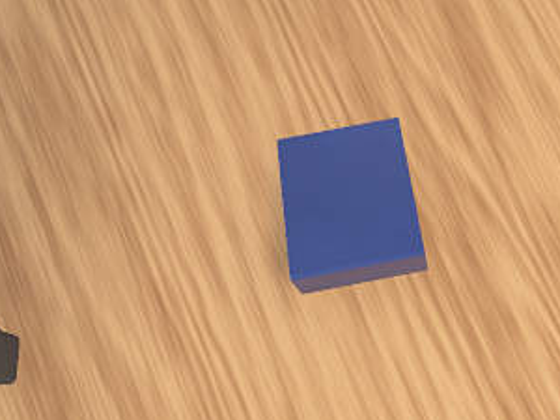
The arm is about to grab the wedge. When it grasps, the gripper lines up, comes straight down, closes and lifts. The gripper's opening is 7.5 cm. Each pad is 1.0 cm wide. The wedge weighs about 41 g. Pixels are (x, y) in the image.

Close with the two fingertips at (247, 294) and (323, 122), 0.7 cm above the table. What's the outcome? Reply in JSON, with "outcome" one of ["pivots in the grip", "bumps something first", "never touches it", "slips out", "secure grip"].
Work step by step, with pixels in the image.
Way in: clear.
The fingers overlap it by 1.0 cm from their tips.
They meet a corner or a slope.
That's too steep for friction to hold.
Answer: {"outcome": "slips out"}
